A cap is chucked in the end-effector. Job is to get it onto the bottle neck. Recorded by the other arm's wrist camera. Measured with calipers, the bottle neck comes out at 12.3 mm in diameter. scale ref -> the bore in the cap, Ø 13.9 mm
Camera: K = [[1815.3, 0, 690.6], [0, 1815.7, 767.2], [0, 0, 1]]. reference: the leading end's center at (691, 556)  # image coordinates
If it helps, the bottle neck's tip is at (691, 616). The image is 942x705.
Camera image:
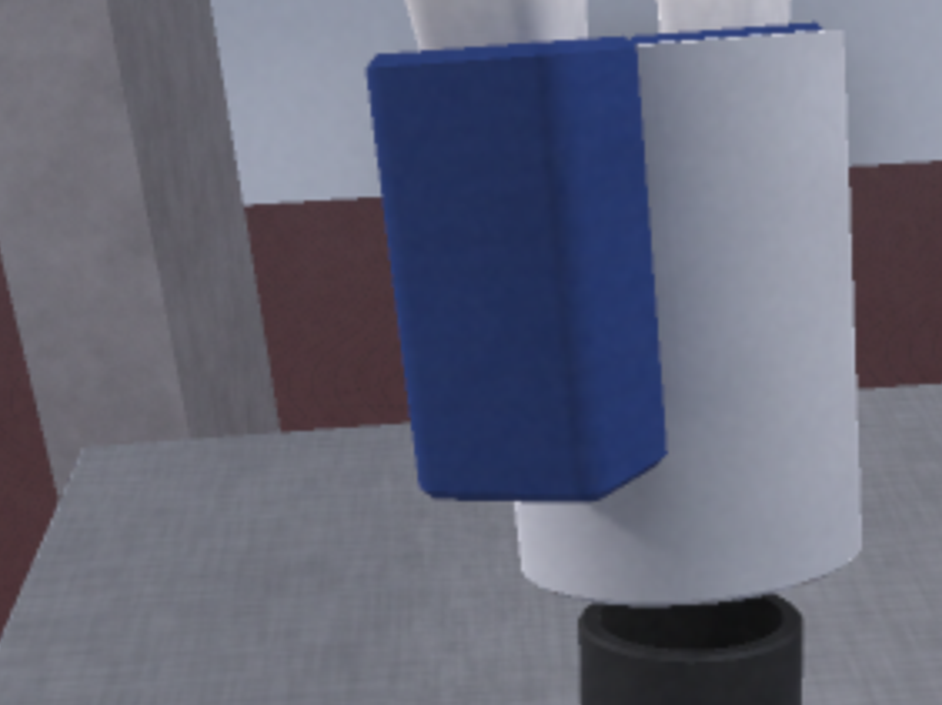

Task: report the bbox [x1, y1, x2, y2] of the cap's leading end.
[522, 513, 862, 607]
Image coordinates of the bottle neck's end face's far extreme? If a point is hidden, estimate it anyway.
(691, 578)
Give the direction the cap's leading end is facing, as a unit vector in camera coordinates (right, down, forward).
[0.07, 0.93, 0.37]
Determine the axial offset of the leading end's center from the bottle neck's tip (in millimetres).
3.3
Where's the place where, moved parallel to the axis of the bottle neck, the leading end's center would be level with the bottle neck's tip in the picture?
(691, 615)
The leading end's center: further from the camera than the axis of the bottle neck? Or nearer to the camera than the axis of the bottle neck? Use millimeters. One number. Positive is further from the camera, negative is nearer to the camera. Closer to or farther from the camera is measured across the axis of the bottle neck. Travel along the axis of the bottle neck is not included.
0.2
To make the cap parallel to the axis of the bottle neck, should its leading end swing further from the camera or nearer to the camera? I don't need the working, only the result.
Further
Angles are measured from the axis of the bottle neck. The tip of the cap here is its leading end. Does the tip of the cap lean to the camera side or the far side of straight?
It leans to the camera side, by 3°.
